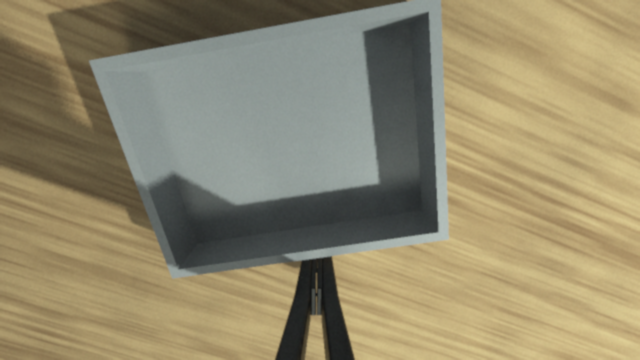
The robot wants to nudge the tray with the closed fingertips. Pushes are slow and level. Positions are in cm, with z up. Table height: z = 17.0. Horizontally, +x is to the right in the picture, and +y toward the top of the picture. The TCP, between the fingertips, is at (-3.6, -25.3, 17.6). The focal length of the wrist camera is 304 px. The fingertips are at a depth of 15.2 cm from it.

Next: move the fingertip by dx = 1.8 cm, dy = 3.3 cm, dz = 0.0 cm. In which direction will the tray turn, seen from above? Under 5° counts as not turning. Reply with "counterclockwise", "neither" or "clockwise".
counterclockwise

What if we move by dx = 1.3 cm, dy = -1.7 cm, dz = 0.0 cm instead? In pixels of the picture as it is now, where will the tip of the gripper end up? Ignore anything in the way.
(342, 294)

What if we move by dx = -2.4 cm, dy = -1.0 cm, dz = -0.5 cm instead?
(271, 276)

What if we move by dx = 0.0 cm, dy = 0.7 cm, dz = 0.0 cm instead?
(317, 254)
